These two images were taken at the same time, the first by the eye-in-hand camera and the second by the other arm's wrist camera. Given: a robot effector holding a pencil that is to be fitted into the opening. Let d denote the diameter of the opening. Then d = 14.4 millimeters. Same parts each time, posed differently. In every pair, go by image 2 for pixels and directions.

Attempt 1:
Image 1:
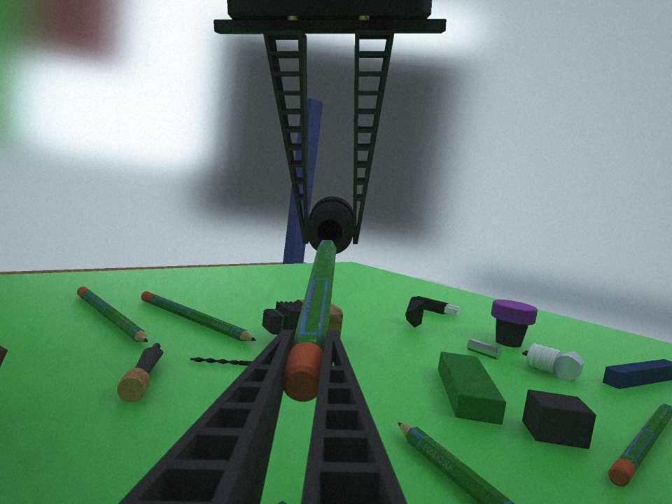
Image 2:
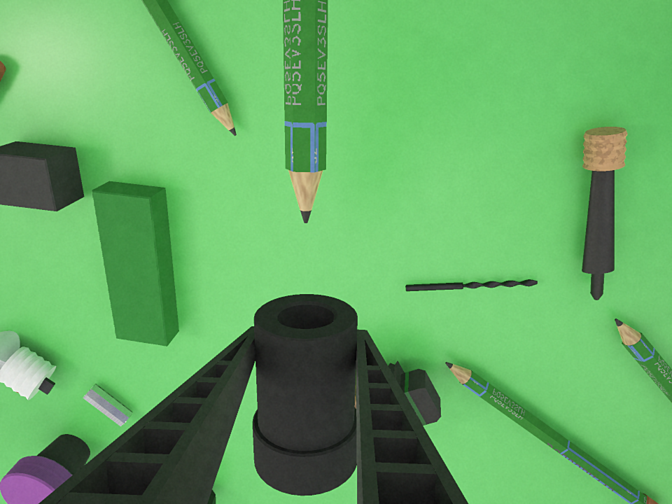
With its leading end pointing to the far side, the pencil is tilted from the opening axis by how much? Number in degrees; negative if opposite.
0.0
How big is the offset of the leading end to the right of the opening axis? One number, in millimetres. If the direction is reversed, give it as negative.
0.0
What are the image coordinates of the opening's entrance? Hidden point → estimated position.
[306, 314]
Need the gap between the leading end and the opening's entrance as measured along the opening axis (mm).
23.8 mm

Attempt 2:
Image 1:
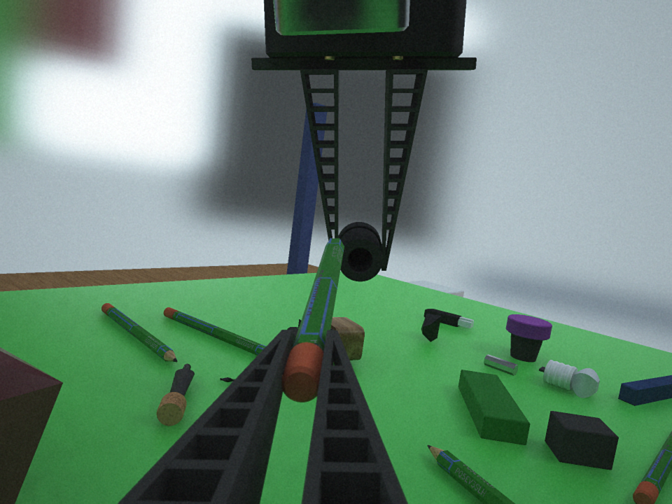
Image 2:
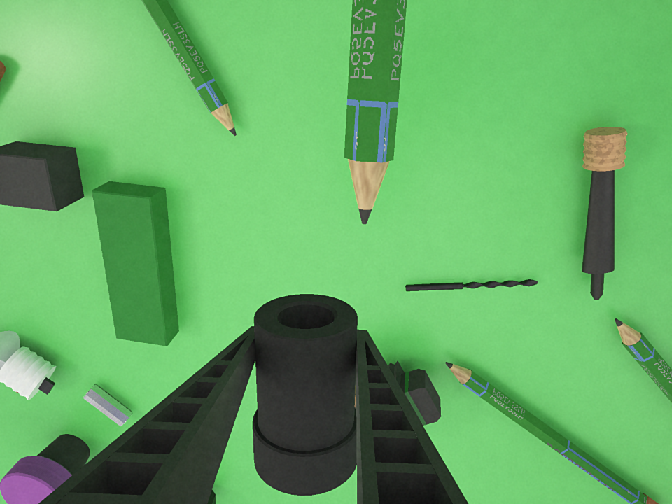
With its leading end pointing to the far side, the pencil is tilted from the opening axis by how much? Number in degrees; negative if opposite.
-0.4
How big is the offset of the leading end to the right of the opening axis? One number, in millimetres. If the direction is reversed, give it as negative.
12.5
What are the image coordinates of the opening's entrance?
[306, 314]
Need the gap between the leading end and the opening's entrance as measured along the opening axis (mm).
29.0 mm

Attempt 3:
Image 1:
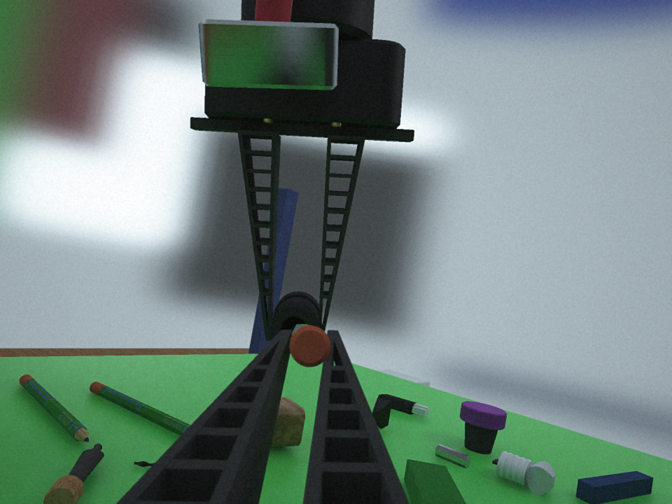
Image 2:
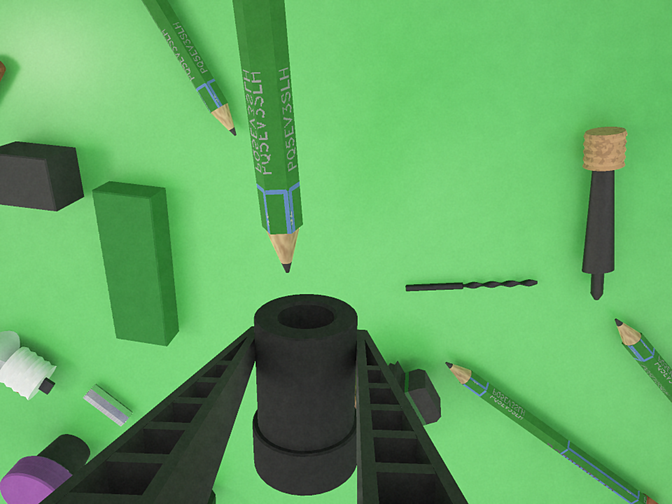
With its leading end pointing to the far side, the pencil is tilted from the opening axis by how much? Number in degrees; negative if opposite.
11.8
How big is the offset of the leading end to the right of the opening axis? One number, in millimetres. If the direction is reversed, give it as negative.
-4.4
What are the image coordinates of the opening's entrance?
[306, 314]
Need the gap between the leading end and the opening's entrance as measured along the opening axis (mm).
12.0 mm

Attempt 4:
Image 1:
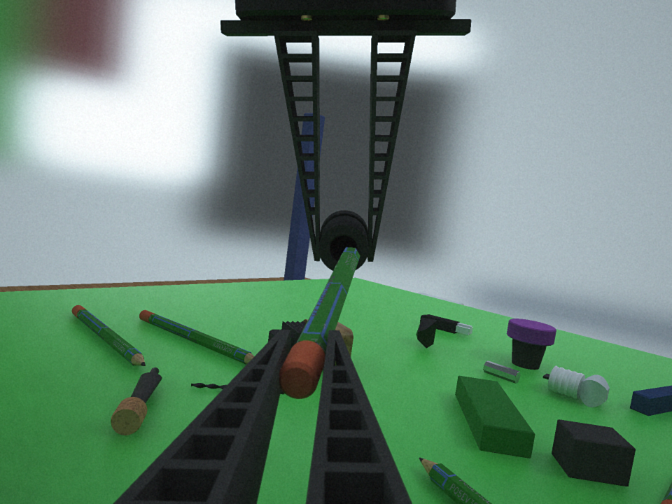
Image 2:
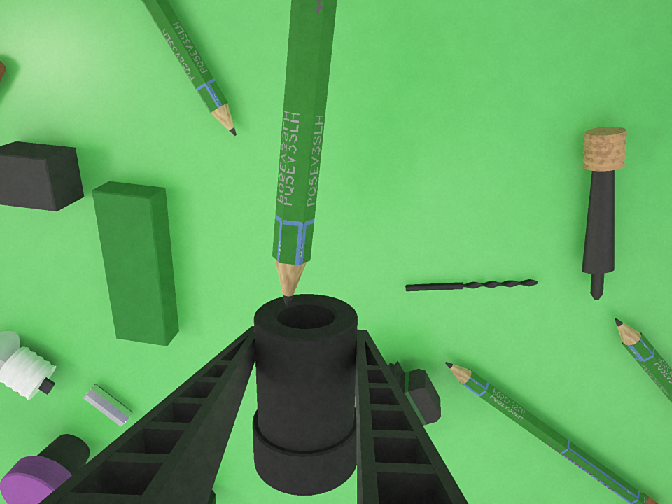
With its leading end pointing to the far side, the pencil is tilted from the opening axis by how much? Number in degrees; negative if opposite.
0.8
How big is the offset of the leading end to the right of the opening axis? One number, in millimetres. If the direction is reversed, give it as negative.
-4.7
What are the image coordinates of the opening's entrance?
[306, 314]
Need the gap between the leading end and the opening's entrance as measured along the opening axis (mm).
2.2 mm

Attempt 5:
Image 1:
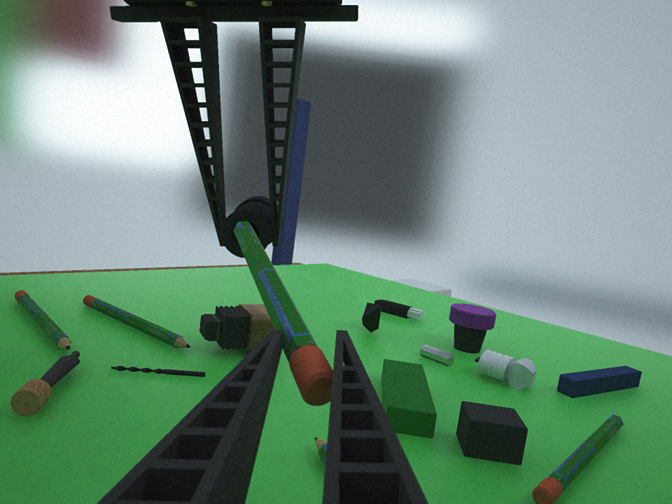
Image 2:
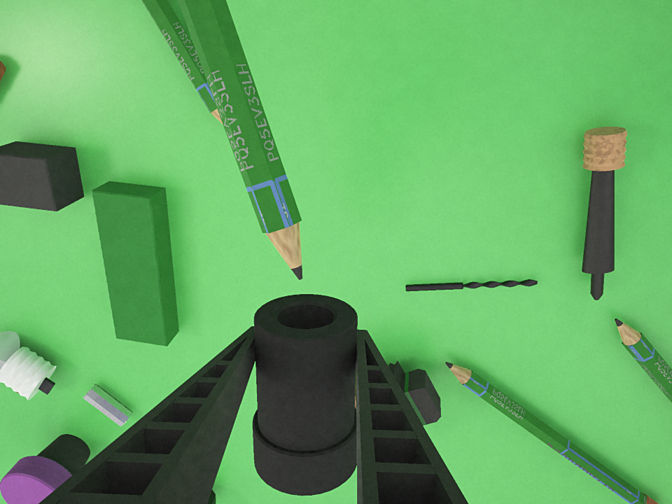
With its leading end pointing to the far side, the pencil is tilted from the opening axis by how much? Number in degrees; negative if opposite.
-7.8
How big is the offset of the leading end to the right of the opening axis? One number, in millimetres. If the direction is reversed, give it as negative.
-1.2
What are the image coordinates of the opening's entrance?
[306, 314]
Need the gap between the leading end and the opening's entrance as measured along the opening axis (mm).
13.0 mm
